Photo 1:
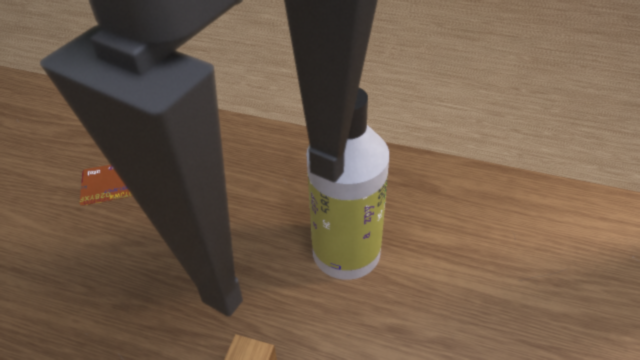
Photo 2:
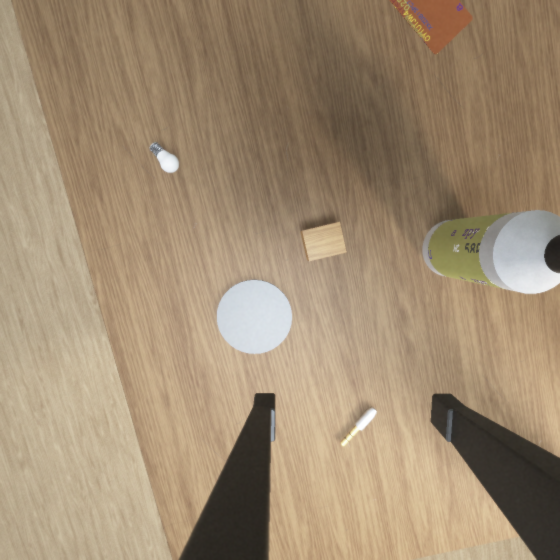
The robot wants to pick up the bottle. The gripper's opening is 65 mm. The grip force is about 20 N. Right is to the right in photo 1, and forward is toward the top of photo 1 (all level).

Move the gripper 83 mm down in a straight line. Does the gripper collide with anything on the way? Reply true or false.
false
